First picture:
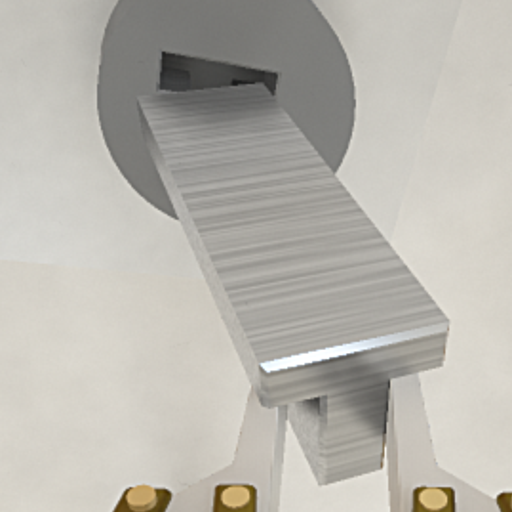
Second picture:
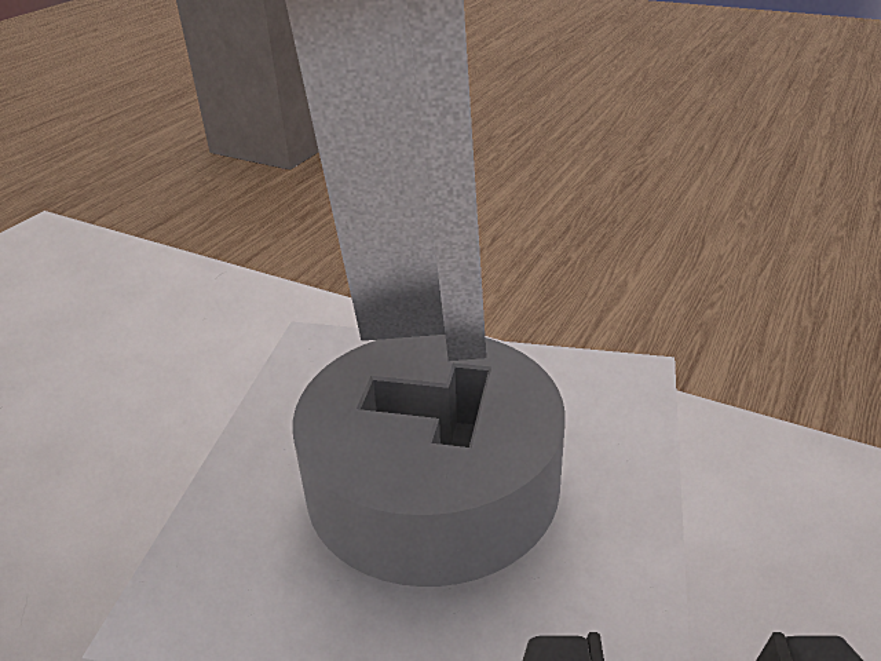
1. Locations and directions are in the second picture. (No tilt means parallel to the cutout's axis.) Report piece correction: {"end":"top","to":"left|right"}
{"end":"top","to":"right"}

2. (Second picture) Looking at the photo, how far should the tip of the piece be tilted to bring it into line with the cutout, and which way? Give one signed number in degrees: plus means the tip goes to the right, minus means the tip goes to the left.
-3°

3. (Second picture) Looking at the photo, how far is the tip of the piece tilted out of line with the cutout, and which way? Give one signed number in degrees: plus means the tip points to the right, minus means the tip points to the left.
3°

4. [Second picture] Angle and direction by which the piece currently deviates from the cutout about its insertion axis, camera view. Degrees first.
13° counterclockwise

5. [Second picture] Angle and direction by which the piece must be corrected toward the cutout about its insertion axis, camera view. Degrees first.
13° clockwise

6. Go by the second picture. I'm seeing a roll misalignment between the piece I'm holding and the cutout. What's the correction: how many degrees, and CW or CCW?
13° CW

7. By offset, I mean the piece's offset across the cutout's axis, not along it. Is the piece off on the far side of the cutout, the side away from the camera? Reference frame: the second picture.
Yes

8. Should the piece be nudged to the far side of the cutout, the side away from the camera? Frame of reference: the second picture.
No

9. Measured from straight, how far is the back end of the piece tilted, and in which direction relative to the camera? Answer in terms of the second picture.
9°, toward the camera

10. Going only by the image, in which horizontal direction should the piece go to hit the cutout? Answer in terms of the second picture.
Leftward
